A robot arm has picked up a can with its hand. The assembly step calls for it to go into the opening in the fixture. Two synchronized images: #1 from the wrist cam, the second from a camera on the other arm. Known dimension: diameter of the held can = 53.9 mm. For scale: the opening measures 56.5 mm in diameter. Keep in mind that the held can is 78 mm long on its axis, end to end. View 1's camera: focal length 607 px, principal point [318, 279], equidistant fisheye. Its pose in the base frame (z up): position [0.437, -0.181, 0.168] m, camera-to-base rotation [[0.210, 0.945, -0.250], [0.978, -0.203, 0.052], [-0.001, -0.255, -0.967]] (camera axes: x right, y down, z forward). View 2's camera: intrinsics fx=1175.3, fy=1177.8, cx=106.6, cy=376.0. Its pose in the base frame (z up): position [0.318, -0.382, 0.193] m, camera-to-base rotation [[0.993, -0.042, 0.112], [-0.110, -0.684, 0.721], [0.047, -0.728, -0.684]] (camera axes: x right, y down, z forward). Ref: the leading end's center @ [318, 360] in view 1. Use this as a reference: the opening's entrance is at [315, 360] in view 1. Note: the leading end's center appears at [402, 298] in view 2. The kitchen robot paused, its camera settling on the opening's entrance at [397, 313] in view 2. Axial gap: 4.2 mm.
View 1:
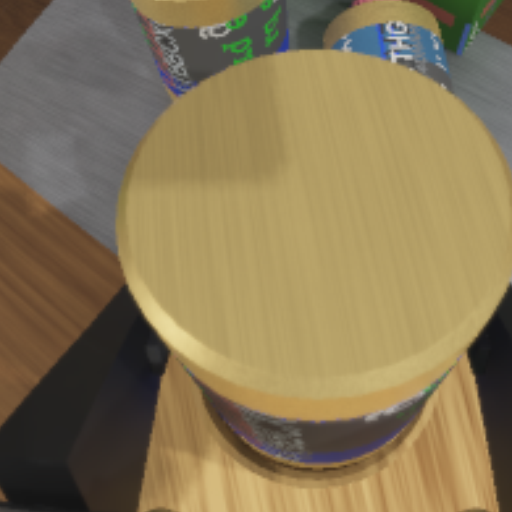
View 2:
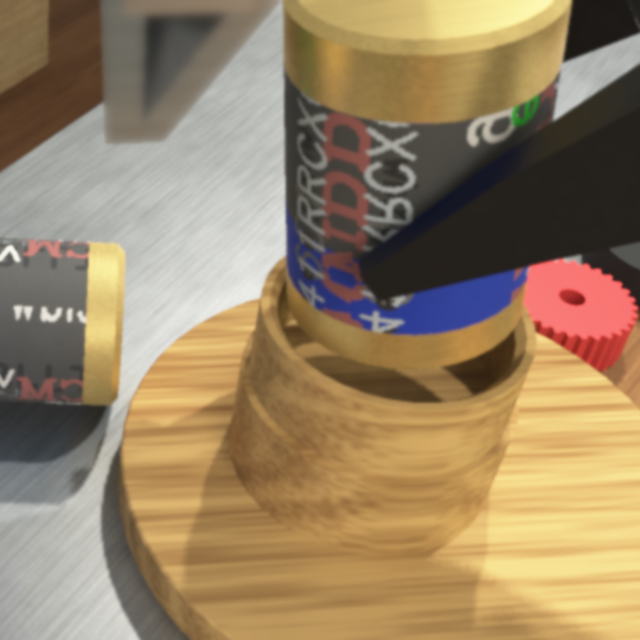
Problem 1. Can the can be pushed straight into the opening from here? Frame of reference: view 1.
No. Swing the can's top 9° down in the image, pivoting on its leading end. Then slide it straight in.
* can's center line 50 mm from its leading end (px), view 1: [318, 277]
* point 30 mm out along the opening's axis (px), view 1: [314, 342]
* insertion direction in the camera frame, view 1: [0.00, 0.26, 0.97]
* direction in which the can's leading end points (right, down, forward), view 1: [0.00, 0.41, 0.91]
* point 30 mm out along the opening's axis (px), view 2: [426, 209]
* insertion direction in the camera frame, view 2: [-0.05, 0.73, 0.68]
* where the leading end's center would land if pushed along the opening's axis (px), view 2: [398, 311]
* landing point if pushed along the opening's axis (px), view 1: [318, 362]
